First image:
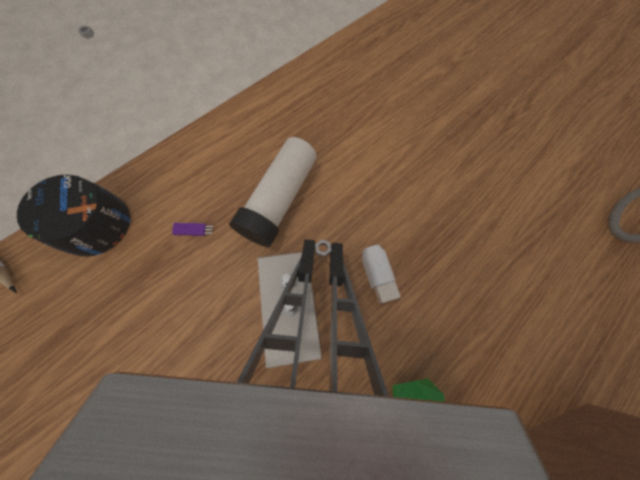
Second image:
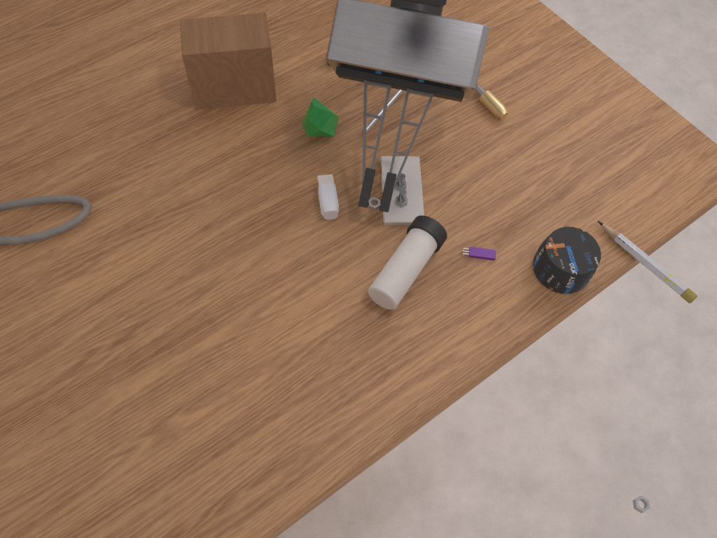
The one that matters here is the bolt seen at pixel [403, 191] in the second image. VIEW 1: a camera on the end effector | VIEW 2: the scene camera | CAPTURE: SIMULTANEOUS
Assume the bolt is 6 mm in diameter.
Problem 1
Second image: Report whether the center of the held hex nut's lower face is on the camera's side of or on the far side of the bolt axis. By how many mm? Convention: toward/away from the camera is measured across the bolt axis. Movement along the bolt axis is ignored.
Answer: camera's side, 19 mm
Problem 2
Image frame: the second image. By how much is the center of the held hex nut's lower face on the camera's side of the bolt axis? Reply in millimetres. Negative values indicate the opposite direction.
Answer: 19
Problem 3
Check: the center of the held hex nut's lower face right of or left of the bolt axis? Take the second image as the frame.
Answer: left
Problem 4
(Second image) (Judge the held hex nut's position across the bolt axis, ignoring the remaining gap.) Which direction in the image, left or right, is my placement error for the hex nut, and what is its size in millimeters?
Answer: Left, 23 mm
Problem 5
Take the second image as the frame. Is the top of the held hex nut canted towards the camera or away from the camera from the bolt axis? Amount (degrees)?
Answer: Unclear from this view: probably between 6° towards and 24° away. I'd look again from closer, or from another side.
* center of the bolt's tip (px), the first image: [286, 278]
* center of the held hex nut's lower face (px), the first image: [322, 249]
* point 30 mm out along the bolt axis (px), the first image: [282, 268]
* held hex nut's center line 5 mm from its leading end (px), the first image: [323, 247]
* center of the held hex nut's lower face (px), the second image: [374, 205]
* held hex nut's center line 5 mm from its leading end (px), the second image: [374, 202]
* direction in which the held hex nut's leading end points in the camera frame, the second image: [-0.04, 0.48, 0.88]
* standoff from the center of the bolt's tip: 1 mm
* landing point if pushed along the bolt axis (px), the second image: [374, 206]
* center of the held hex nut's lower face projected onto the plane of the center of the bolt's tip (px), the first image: [322, 250]
